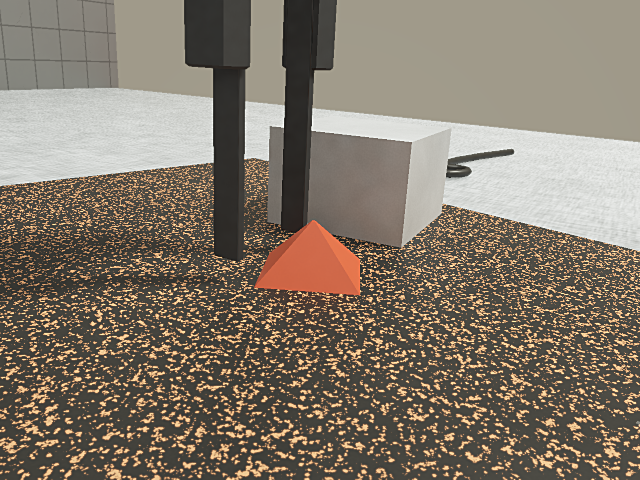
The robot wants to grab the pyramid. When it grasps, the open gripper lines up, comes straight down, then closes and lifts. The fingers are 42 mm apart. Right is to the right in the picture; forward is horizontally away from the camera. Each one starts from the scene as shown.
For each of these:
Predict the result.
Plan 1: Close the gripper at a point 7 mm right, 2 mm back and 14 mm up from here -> The fingers miss it, and close on air.
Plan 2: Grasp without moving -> A finger catches its edge, and pushes it aside.
